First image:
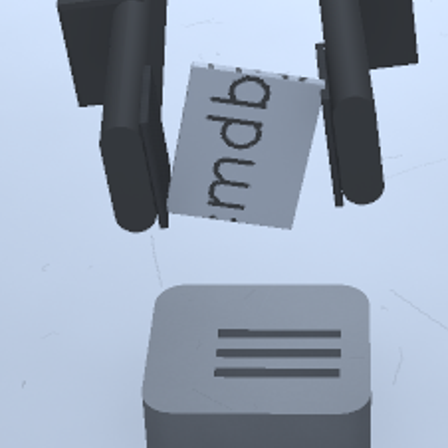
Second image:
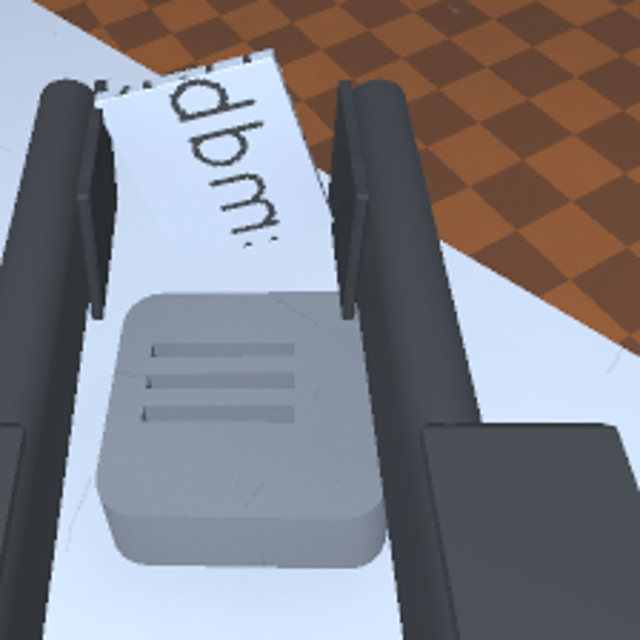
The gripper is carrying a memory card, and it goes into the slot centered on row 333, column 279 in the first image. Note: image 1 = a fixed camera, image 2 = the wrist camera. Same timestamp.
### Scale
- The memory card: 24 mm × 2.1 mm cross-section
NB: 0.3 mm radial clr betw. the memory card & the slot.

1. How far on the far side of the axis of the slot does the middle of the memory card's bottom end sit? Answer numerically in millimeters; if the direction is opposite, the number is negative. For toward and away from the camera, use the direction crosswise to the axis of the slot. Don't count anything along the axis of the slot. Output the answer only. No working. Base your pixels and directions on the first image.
-6.2

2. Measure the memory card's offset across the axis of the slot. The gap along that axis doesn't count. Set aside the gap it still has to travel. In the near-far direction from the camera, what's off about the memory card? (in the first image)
It's too near the camera.

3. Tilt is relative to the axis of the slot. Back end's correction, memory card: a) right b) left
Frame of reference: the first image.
b

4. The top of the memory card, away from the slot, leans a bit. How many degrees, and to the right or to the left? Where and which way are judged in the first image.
12° to the right

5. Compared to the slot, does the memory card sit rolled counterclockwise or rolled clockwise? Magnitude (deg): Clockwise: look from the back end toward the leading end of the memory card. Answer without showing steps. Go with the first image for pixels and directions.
4° counterclockwise

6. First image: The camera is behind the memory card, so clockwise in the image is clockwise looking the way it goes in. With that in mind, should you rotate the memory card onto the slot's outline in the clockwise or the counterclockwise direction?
Rotate it in the clockwise direction.
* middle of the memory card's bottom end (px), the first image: [228, 218]
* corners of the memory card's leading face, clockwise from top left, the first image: [165, 206], [290, 223], [291, 230], [165, 213]
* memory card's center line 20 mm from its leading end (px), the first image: [247, 129]
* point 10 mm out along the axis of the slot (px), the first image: [277, 294]
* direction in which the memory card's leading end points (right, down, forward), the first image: [-0.16, 0.83, 0.54]
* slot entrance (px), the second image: [217, 414]
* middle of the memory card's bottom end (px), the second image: [254, 239]
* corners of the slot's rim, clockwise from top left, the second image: [143, 406], [294, 406], [294, 422], [141, 421]
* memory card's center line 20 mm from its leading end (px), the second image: [211, 142]
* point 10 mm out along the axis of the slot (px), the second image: [211, 376]
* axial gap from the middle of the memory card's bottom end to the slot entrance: 33.2 mm
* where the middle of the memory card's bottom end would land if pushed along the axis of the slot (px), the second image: [271, 376]
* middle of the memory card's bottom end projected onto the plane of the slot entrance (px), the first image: [235, 355]
